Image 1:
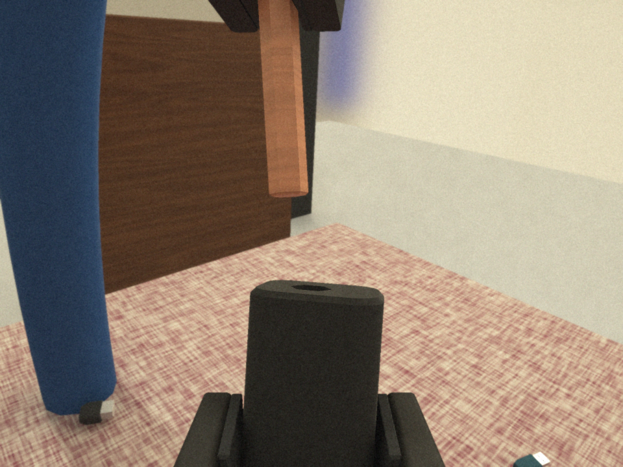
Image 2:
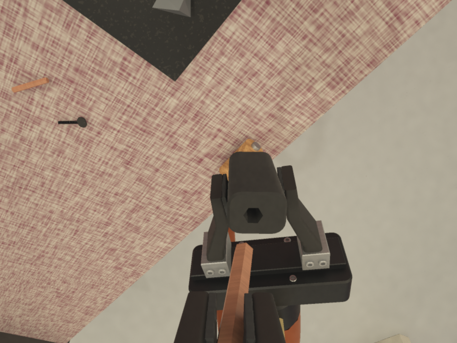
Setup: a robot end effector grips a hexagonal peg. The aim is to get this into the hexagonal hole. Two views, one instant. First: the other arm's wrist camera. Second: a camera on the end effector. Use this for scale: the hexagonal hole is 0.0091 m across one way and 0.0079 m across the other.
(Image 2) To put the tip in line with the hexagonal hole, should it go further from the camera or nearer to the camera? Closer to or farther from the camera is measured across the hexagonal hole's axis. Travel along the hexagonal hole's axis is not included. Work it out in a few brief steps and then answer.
Image 2: tip at (243, 249), hexagonal hole at (253, 215)
Image 1: tip at (289, 195), hexagonal hole at (311, 287)
Let g be the gap along the axis, d the offset away from image 2's camera, and s the offset to the right in image 2
s ≈ -5.4 mm
In image 2 it looks 13.5 mm out along the axis: 0.48 g + 0.88 d + 0.03 s = 13.5
In image 1 it looks 18.2 mm out along the axis: 0.99 g - 0.14 d - 0.01 s = 18.2
Solving: g = 19.1 mm, d = 5.1 mm
=> Nearer

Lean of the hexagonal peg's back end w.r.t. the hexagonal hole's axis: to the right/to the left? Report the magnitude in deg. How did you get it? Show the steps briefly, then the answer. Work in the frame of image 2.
Tip at (243, 249)
30 mm back along its center line: (235, 301)
If it were straight, that would be at (246, 302)
The difference has a component of 10.9 px to the left
At about 3.05 px/mm, that's 10.9 / 3.05 = 3.6 mm
Its back end leans asin(3.6 / 30) = 7° that way, so its tip points to the right
=> Left, 7 degrees

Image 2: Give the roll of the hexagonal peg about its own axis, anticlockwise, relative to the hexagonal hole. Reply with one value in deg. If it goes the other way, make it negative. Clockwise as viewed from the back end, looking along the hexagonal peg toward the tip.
17

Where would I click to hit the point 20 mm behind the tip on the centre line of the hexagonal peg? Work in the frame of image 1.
(283, 96)

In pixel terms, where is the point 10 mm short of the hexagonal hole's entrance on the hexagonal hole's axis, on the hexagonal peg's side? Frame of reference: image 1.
(314, 241)

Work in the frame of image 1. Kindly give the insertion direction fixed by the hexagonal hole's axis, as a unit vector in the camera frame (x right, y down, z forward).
[-0.06, 1.00, 0.03]

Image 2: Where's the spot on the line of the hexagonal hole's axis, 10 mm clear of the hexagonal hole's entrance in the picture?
(254, 226)

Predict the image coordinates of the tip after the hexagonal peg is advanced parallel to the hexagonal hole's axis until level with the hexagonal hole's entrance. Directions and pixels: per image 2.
(242, 226)

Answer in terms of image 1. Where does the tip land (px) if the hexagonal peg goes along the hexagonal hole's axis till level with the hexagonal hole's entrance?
(283, 289)

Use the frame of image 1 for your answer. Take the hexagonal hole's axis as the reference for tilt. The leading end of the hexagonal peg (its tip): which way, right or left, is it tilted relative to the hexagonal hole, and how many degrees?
Right, 7°

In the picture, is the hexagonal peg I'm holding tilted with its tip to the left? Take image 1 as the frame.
No
